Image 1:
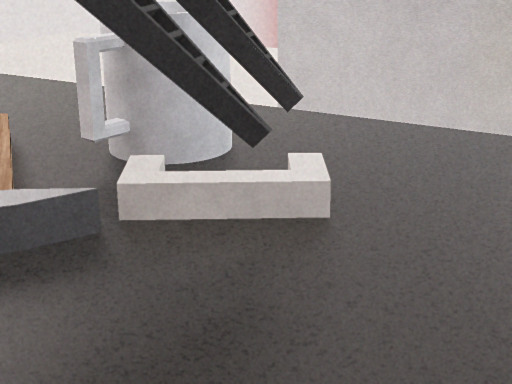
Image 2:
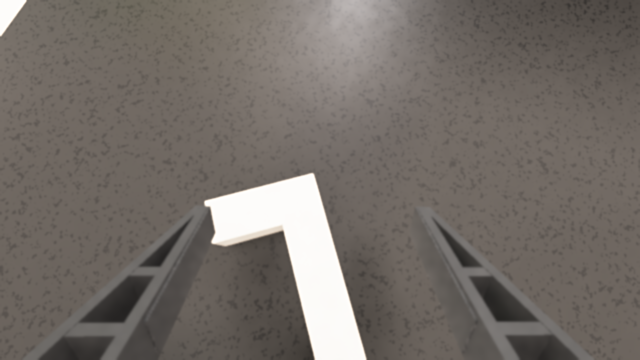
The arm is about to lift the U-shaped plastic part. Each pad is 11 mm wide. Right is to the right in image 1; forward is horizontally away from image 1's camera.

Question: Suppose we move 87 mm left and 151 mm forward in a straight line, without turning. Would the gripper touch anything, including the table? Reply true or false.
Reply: true
